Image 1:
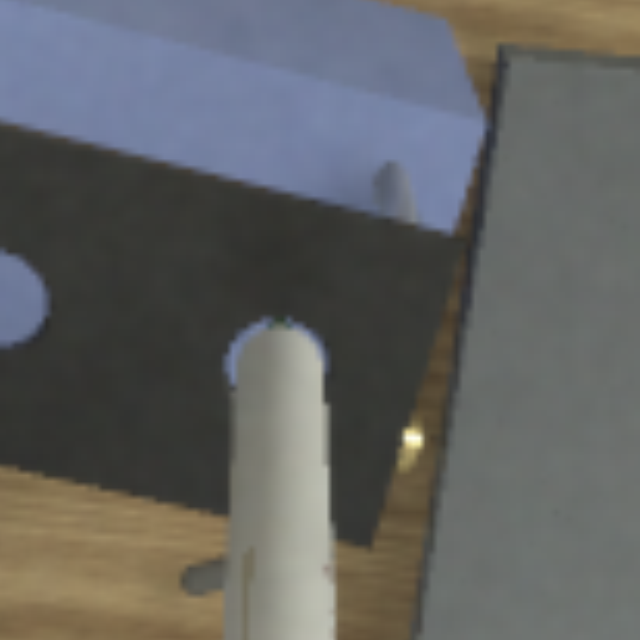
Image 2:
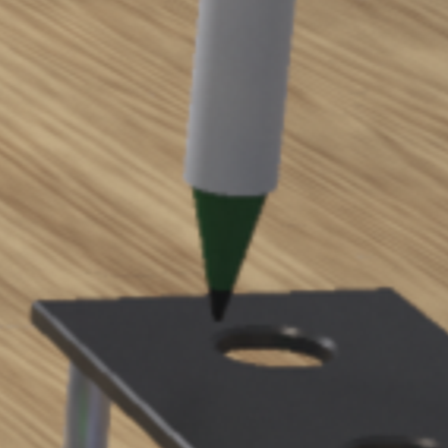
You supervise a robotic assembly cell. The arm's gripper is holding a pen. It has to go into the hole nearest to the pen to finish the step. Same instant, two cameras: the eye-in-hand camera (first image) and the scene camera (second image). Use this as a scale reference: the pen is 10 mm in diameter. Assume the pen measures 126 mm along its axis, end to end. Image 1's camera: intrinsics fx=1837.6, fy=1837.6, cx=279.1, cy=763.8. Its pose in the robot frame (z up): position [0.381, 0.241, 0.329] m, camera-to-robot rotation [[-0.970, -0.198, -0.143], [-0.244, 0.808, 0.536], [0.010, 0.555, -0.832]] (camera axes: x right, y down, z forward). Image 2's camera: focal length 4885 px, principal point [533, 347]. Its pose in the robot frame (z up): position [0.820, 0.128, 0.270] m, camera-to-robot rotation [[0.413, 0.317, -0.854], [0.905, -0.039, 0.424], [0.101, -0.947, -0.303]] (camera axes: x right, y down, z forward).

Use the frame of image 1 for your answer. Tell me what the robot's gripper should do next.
Shift the pen 7.7 mm further from the camera. Then slide it straight in.
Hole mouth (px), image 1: [276, 369]
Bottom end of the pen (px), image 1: [279, 321]
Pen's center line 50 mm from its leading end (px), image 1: [279, 498]
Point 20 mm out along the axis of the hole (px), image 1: [278, 433]
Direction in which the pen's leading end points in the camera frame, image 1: [0.00, -0.56, 0.83]
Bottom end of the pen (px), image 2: [217, 320]
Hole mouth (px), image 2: [274, 345]
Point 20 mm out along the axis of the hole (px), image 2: [290, 168]
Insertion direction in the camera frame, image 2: [-0.10, 0.95, 0.30]
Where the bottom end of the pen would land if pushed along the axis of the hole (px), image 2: [214, 353]
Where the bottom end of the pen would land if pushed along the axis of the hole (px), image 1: [279, 310]
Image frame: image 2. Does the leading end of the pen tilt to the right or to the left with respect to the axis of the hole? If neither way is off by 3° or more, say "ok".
ok
